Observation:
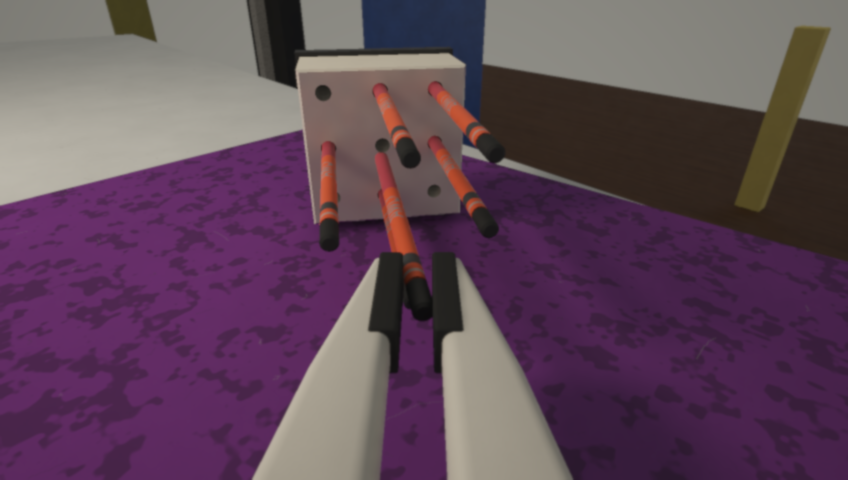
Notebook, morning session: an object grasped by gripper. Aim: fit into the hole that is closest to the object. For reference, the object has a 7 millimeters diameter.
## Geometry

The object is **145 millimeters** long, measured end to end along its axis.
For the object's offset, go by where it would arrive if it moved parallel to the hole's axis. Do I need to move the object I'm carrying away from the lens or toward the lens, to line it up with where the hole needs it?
I need to move it toward the lens.
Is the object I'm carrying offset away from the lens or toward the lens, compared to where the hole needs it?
It's offset away from the lens.
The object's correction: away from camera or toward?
Toward the camera.
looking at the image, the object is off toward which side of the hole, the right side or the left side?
the left side
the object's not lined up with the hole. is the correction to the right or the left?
to the right
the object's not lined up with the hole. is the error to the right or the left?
to the left
